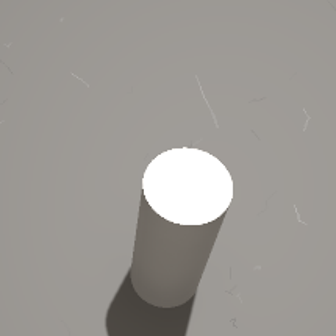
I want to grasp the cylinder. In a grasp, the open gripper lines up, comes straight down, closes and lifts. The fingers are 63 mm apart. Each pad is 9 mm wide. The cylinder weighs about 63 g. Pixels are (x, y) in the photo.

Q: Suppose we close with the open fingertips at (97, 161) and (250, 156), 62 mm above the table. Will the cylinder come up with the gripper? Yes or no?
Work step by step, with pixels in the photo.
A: Way in: clear.
Between the pads: nothing. They close 5 mm to the side of it.
Answer: No
